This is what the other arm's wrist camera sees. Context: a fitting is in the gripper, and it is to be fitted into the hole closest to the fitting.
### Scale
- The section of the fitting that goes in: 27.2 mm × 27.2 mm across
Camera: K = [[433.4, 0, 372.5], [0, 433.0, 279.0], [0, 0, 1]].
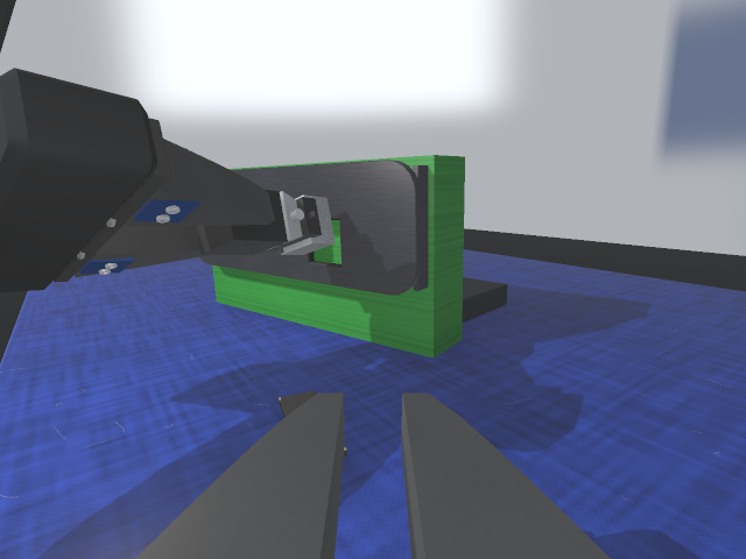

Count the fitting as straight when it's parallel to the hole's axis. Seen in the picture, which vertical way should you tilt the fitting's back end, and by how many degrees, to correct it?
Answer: Down, 8°
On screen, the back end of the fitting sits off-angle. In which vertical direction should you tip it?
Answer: Down
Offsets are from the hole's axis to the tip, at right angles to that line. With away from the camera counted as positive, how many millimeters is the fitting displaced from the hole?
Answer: -7.9 mm
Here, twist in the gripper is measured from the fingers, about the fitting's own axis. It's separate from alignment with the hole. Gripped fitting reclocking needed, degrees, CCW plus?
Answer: +7°
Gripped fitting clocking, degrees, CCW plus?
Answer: -7°
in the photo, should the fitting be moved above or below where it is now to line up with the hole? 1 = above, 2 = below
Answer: 2
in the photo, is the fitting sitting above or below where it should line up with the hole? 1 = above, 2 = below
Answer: 1
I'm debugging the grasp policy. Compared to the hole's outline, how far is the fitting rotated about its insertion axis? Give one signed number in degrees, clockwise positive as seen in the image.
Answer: -18°
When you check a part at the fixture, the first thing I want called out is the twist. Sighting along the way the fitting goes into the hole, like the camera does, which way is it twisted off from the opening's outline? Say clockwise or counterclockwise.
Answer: counterclockwise
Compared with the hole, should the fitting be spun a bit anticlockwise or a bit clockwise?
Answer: clockwise
